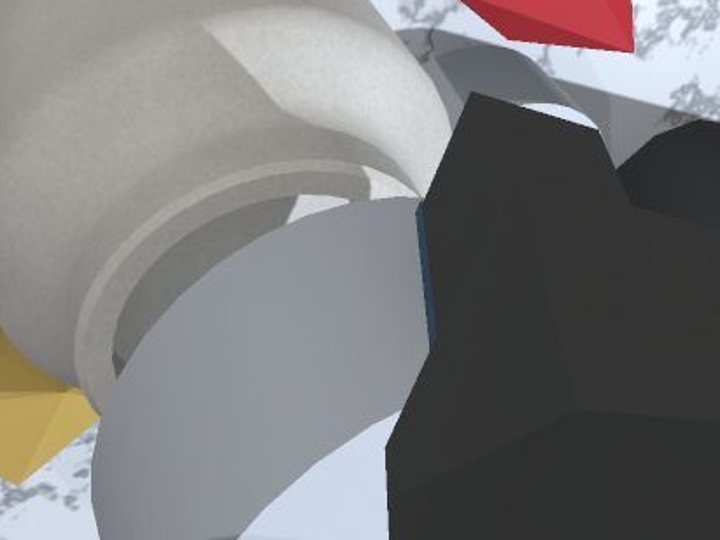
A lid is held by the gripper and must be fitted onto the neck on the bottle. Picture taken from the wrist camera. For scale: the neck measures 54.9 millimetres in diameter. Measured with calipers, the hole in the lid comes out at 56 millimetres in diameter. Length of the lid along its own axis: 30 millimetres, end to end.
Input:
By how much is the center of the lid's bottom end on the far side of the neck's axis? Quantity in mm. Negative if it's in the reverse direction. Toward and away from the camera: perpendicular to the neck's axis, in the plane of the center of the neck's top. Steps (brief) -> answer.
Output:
Leading end at (350, 425), neck at (272, 323)
Gap along the axis ≈ 25.9 mm
Pushed straight on, it lands at (286, 277)
Its miss has a component of 37.0 px closer to the camera
Scale that way ≈ 5.03 px/mm
Offset = 37.0 / 5.03 = 7.4 mm
Answer: -7.4
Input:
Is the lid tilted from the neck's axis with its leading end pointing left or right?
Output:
Left
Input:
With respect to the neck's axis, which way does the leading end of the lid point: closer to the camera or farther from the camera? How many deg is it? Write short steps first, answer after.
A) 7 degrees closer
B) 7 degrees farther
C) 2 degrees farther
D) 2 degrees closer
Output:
Leading end at (350, 425)
10 mm back along its center line: (385, 487)
If it were straight, that would be at (381, 497)
The difference has a component of 6.9 px closer to the camera
At about 5.38 px/mm, that's 6.9 / 5.38 = 1.3 mm
Its back end leans asin(1.3 / 10) = 7° that way, so its leading end points farther from the camera
Answer: B
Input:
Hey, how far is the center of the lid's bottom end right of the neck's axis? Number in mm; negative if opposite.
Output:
+4.3
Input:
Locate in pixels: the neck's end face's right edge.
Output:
(439, 247)
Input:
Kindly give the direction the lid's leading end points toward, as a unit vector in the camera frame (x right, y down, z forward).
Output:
[-0.35, -0.33, 0.88]
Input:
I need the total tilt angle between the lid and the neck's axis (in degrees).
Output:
9 degrees
